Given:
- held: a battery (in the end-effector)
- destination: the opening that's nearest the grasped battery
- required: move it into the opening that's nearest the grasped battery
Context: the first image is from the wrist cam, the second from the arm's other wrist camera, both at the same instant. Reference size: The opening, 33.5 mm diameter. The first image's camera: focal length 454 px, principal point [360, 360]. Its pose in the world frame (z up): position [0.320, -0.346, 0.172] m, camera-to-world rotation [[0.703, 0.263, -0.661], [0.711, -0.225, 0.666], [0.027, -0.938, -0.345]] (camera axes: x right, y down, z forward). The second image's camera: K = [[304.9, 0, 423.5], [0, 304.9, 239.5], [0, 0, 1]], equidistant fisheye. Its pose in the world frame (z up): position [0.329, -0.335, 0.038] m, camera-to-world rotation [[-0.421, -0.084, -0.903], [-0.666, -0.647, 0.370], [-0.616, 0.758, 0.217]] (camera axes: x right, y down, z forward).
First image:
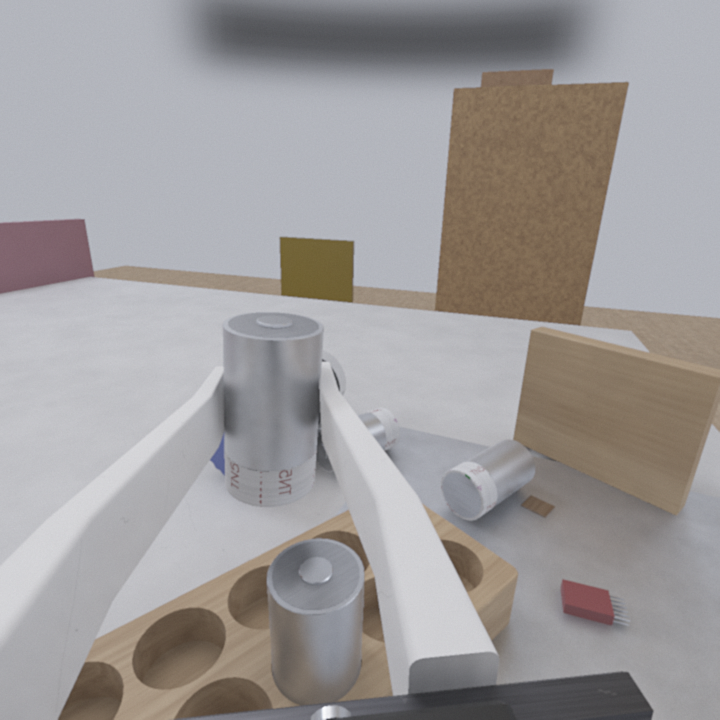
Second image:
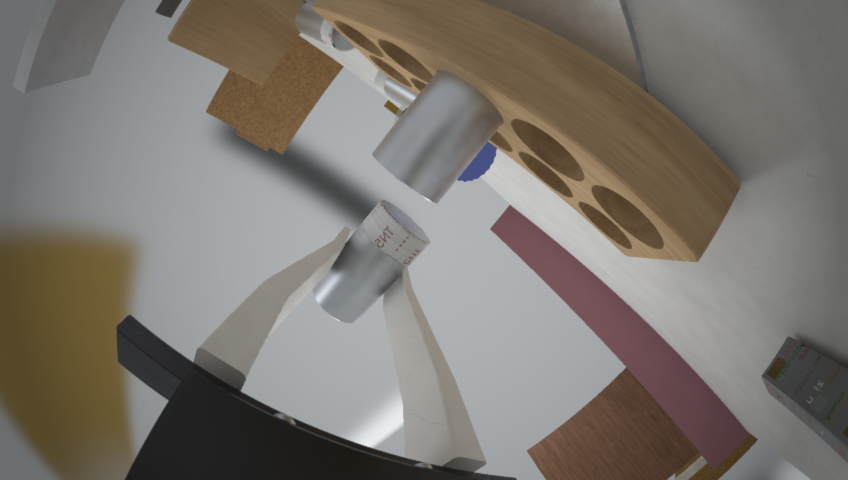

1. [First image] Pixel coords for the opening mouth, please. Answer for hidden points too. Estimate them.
[267, 594]
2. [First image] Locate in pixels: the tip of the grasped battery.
[270, 479]
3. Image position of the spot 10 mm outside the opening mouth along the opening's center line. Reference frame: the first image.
[266, 576]
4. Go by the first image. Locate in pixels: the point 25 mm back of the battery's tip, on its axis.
[272, 420]
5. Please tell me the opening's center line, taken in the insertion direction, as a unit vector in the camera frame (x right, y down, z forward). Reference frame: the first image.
[-0.03, 0.94, 0.34]
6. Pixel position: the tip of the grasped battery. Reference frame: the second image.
[406, 220]
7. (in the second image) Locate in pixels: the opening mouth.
[486, 130]
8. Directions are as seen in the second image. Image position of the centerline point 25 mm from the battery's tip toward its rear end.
[375, 256]
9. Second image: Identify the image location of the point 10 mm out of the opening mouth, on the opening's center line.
[474, 145]
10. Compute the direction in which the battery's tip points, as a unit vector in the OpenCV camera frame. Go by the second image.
[0.66, -0.72, -0.20]
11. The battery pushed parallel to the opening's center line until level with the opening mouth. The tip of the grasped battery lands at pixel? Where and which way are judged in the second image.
[482, 125]
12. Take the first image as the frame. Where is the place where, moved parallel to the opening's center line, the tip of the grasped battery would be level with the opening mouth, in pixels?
[276, 602]
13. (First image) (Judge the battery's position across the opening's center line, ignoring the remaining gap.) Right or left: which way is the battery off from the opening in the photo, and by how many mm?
Right, 3.6 mm
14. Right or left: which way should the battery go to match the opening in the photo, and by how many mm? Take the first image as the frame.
Left, 3.6 mm
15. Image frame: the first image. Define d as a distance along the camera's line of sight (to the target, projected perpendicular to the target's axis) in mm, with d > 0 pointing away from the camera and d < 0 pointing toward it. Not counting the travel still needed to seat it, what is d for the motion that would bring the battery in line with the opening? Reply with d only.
4.7
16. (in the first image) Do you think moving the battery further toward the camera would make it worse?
Yes
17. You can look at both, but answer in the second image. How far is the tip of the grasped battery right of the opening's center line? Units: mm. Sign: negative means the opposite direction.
-3.1
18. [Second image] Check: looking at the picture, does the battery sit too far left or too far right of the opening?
Too far left
